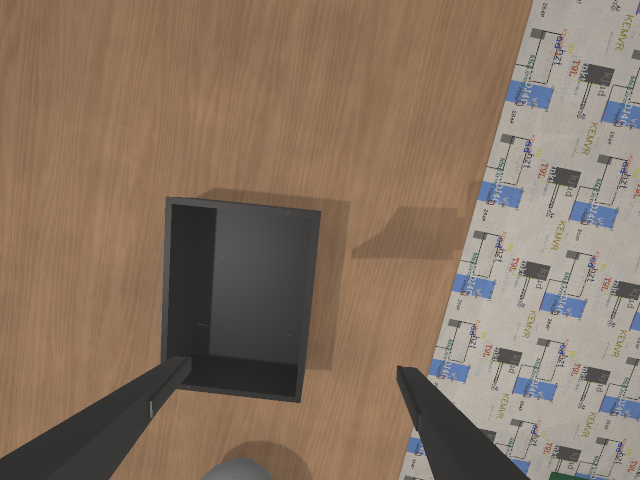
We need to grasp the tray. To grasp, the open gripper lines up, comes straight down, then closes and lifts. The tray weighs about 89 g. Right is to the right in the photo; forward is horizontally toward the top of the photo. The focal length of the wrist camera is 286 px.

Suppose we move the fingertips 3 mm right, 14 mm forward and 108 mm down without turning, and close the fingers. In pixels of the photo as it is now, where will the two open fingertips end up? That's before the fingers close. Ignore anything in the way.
(266, 259) and (364, 263)

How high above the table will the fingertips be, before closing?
16 mm

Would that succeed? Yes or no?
Yes

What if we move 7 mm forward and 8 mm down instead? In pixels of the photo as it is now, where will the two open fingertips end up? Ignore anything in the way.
(202, 333) and (393, 341)
